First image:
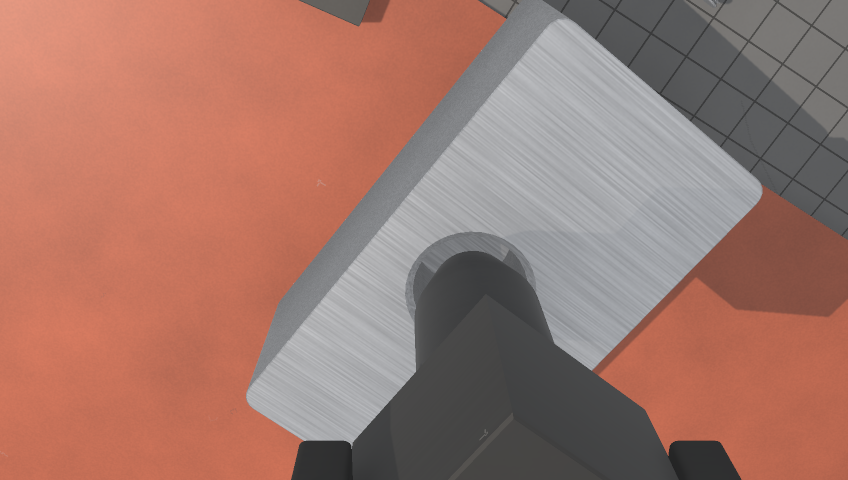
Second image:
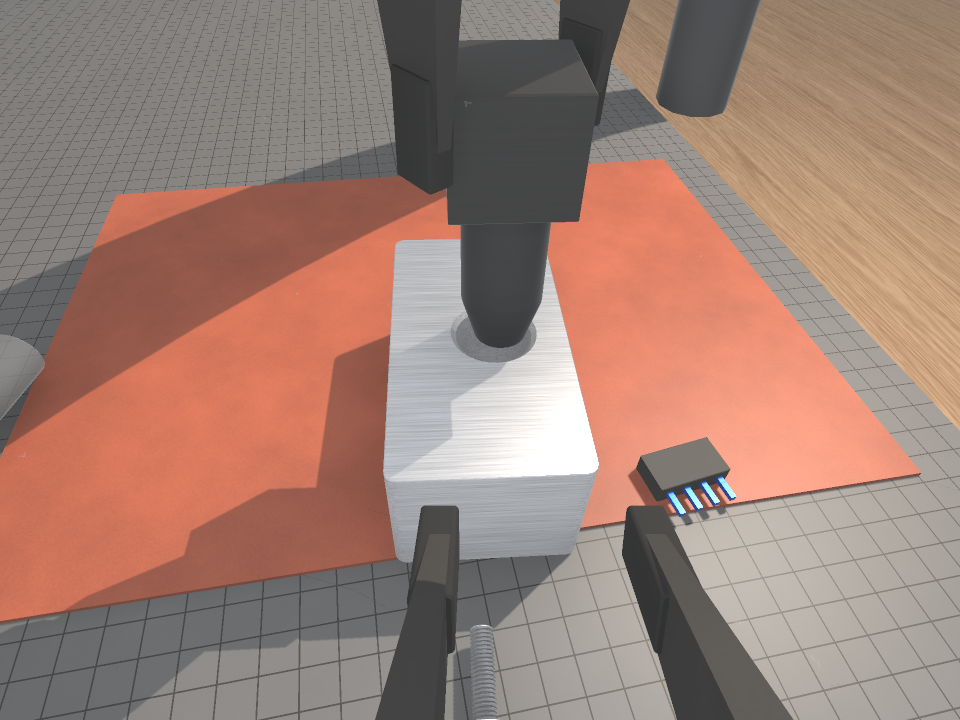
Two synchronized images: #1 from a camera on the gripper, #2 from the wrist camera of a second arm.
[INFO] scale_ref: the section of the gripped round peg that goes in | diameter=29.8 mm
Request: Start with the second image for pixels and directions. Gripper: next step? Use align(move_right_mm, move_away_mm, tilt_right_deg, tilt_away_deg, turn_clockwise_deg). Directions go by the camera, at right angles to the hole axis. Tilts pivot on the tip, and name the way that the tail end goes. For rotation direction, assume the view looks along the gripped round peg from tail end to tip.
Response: align(-2.3, 2.1, 1, 1, 0)
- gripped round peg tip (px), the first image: [471, 287]
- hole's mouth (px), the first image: [470, 292]
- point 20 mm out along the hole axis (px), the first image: [475, 328]
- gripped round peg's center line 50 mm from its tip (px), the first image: [492, 393]
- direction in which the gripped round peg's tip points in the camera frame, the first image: [-0.03, -0.37, 0.93]
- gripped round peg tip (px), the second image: [499, 329]
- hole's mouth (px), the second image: [493, 331]
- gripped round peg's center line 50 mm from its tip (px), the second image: [505, 219]
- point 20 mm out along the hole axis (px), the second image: [496, 292]
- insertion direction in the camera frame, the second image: [-0.03, 0.70, 0.72]
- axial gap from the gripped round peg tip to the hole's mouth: 3.4 mm
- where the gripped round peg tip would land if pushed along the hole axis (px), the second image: [499, 335]
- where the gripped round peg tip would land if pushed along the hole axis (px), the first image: [470, 282]
